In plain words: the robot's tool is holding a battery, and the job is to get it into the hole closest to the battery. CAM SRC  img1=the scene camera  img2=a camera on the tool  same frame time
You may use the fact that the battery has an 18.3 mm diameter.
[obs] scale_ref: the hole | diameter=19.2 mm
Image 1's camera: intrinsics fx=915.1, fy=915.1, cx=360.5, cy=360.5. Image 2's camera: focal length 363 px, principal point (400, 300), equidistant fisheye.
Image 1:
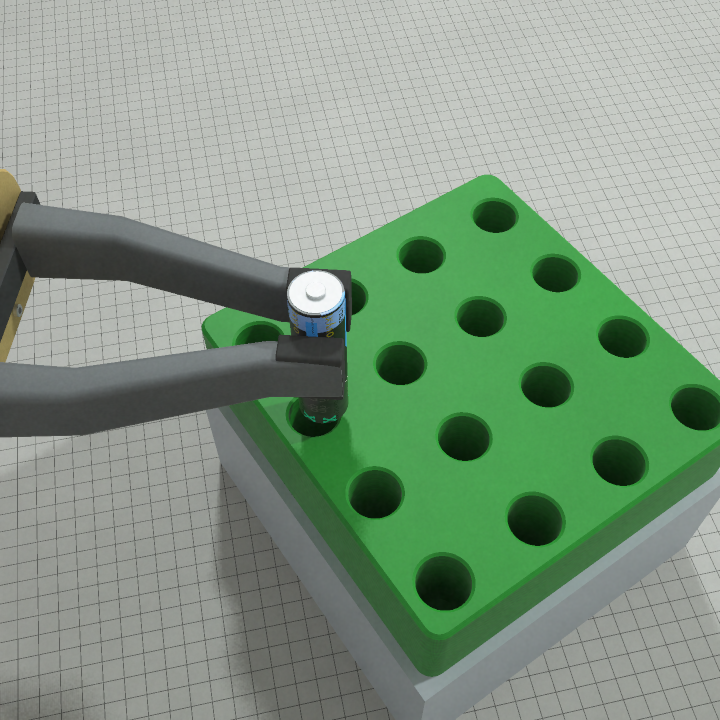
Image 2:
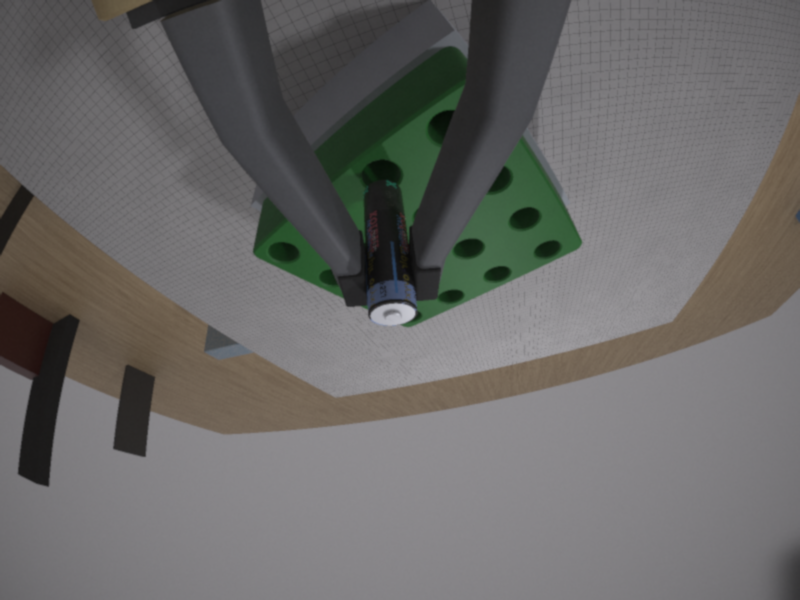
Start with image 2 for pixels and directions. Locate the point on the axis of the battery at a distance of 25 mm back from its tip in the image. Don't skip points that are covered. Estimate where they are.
(385, 233)
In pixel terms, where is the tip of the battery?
(382, 194)
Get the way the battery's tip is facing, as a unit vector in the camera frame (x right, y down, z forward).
[-0.09, -0.86, 0.51]
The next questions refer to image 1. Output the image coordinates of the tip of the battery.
(323, 402)
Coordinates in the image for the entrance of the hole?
(313, 413)
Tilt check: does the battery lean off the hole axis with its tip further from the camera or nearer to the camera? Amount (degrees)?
0°
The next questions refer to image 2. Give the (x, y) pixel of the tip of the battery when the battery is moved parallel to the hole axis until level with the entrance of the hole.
(381, 182)
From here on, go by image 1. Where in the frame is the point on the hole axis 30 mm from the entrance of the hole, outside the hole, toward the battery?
(309, 368)
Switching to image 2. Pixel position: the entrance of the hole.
(381, 176)
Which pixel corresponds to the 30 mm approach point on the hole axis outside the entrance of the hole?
(385, 221)
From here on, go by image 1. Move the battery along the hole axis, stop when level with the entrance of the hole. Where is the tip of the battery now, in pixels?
(324, 414)
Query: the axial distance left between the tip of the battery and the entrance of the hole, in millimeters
8.3
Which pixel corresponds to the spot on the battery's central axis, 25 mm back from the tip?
(321, 364)
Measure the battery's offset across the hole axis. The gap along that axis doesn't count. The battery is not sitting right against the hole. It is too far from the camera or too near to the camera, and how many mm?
Too near to the camera, by 0.8 mm.
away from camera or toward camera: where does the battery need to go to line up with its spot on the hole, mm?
away from camera, 0.8 mm
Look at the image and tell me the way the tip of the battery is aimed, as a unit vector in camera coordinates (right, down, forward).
[0.01, 0.57, 0.82]
